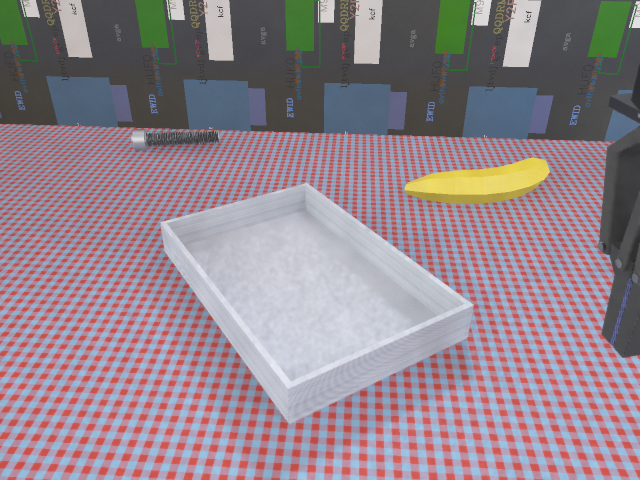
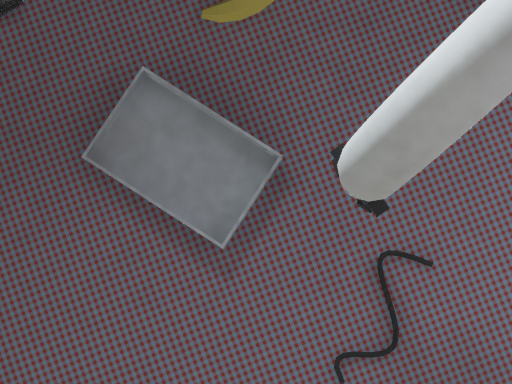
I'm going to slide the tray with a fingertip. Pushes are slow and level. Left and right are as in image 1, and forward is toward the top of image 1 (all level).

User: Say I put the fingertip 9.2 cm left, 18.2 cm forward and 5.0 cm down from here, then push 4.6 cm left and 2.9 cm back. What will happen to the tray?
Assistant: It slides along with almost no turn.
